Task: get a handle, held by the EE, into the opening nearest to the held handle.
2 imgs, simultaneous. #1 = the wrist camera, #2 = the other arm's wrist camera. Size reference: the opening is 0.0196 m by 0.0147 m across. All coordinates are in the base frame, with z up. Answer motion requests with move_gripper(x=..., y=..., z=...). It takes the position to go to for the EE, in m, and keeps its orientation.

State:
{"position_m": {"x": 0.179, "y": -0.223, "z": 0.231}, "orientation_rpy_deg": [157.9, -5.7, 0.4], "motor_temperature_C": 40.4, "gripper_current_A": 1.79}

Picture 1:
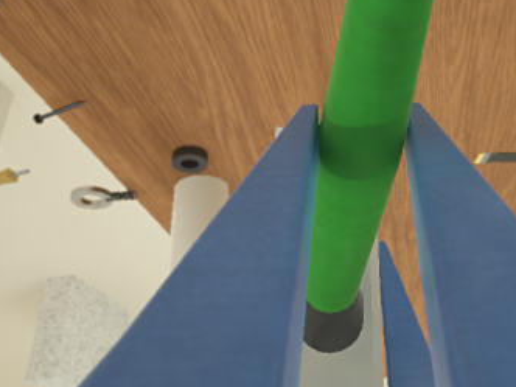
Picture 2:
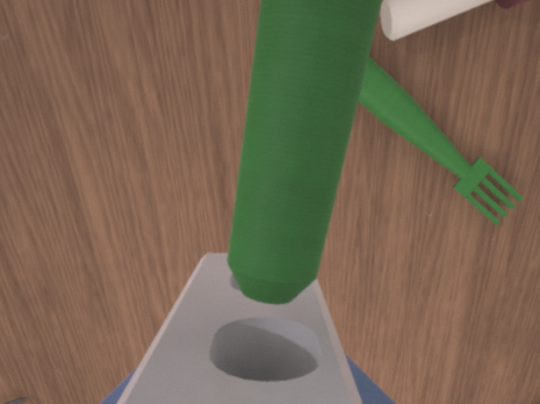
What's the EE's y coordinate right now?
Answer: -0.223 m

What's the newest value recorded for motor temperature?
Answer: 40.4 C
